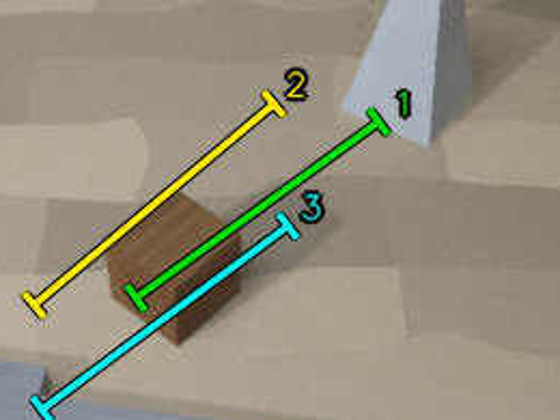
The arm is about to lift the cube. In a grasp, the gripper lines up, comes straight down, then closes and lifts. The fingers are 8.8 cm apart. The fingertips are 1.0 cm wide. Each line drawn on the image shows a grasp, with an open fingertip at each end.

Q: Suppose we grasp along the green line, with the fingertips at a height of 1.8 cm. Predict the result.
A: It's held firmly, and lifts cleanly.
